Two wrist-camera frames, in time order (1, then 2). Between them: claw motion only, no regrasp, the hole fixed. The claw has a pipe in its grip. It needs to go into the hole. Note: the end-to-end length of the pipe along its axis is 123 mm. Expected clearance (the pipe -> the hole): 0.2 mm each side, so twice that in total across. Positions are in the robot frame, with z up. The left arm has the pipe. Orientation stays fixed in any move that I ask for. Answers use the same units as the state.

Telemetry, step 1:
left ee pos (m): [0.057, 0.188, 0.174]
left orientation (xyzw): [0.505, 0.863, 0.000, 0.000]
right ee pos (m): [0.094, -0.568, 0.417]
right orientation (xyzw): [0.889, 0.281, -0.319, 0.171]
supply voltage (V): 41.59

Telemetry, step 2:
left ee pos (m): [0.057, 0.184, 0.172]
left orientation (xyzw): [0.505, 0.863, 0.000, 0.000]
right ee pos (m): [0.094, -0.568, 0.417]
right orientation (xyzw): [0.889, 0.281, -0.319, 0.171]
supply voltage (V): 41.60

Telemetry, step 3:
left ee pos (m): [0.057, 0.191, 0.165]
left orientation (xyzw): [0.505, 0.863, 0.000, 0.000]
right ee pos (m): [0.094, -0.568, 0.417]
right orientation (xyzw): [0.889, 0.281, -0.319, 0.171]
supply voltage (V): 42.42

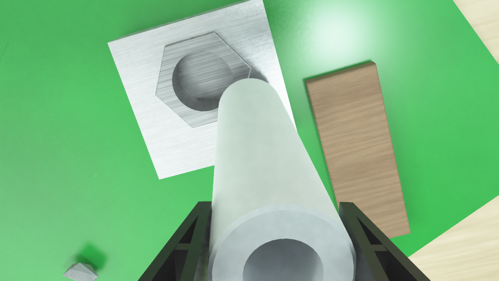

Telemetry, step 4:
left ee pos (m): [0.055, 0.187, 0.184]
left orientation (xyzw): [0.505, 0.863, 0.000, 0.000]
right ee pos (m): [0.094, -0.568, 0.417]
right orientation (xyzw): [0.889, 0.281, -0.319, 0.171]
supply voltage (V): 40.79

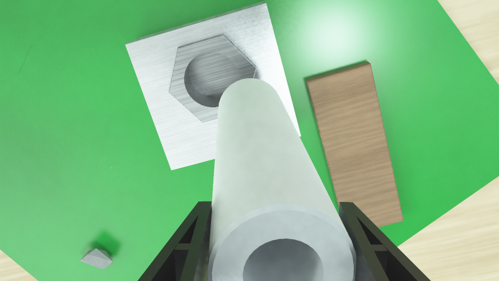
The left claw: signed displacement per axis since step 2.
[-0.002, 0.003, 0.012]
